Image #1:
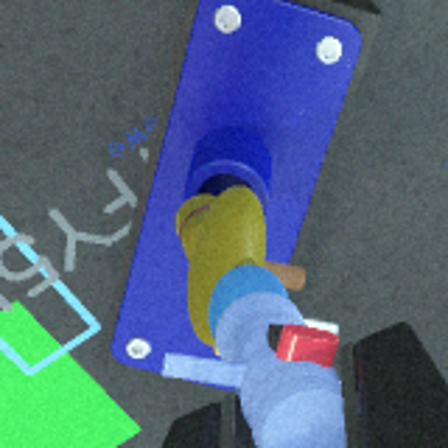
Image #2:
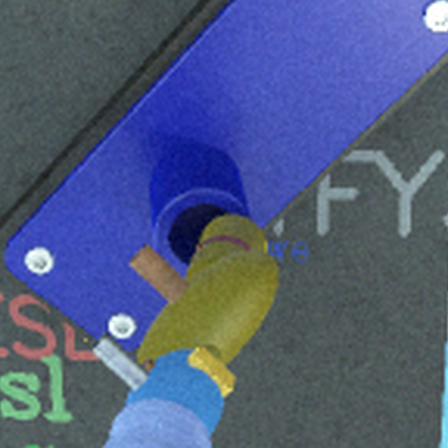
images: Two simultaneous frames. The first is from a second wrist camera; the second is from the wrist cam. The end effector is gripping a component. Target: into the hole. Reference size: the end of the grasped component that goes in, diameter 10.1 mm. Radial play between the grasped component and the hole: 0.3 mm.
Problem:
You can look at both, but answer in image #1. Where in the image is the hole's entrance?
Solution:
(225,201)
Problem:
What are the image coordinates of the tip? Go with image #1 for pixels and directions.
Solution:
(203,221)
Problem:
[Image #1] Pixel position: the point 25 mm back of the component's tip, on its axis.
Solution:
(227,269)
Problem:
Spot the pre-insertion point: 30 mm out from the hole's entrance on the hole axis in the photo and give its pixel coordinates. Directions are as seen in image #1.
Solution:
(213,281)
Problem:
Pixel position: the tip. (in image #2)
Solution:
(234,244)
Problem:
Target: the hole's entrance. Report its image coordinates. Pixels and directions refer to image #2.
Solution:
(203,236)
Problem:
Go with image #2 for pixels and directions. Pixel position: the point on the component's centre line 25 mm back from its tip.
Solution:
(202,329)
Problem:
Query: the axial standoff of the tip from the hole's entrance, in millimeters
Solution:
3
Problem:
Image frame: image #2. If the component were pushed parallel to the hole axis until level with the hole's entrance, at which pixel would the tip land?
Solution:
(232,233)
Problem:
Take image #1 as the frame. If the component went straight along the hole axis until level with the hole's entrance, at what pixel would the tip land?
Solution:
(204,213)
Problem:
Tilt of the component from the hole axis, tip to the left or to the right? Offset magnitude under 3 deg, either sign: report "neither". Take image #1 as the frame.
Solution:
Left
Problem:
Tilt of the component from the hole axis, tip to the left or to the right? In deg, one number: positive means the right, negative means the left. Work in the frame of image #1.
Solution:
-11.7
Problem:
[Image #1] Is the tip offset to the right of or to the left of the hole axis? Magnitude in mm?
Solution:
3 mm left
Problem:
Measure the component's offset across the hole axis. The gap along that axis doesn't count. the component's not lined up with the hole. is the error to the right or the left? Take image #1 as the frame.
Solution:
to the left
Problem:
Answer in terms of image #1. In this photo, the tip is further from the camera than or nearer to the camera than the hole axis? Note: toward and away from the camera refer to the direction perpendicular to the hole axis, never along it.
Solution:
Further
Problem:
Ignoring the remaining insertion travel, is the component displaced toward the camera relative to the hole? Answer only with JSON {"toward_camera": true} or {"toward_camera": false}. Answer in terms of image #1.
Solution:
{"toward_camera": false}
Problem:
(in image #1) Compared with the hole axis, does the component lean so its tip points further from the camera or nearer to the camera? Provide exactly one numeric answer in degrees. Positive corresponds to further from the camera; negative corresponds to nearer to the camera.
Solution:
9.9
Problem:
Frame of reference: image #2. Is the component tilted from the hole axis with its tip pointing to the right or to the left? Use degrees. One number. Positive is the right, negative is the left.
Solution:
15.1
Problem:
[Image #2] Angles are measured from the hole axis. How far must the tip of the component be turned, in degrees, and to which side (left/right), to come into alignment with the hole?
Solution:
15.1 degrees, left
